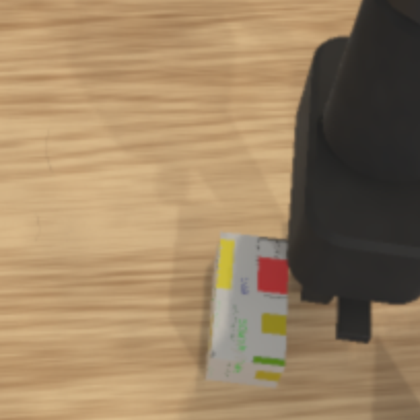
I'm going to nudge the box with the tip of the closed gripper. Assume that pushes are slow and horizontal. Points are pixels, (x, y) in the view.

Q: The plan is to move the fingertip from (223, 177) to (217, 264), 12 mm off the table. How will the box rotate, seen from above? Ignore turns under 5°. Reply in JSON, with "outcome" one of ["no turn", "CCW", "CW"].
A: {"outcome": "CCW"}
